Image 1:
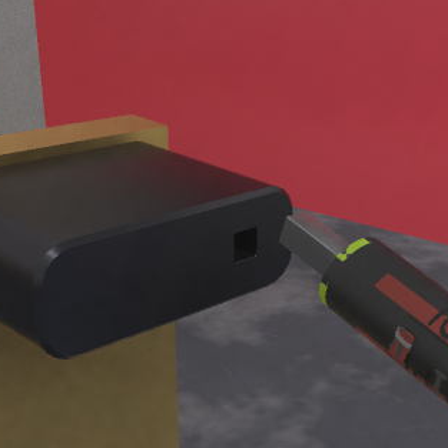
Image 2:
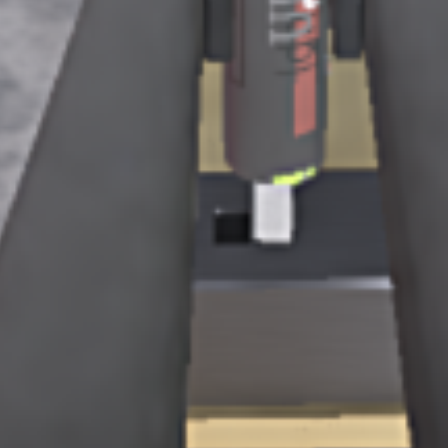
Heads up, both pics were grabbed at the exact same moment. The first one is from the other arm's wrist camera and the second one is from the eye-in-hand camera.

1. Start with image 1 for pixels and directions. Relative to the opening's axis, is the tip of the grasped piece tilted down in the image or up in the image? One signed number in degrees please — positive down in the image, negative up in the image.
-15
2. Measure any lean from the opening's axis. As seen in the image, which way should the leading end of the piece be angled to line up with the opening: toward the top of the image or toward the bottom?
bottom
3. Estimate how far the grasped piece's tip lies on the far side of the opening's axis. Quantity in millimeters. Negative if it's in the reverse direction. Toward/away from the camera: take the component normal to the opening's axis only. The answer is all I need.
-8.6
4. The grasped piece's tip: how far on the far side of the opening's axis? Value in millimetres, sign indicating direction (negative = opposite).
-8.6
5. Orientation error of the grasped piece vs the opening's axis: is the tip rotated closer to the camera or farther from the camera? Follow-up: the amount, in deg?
Closer, 7°
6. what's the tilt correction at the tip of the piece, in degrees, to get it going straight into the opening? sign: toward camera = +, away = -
-7°
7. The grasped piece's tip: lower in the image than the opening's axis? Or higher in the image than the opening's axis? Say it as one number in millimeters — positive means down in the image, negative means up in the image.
-4.8
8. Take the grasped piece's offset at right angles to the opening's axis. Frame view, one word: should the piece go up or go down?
down
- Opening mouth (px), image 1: (245, 245)
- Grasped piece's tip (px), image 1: (292, 226)
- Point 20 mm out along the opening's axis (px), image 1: (345, 284)
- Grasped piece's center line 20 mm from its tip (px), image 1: (401, 310)
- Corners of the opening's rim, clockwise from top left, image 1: (234, 234), (257, 226), (256, 255), (234, 263)
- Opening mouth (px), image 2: (231, 227)
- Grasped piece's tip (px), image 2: (273, 227)
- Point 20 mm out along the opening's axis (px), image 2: (227, 139)
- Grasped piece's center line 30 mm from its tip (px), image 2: (275, 13)
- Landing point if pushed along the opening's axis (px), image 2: (274, 289)
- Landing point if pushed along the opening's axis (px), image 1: (218, 199)
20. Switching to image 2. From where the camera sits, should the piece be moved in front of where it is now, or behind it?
behind
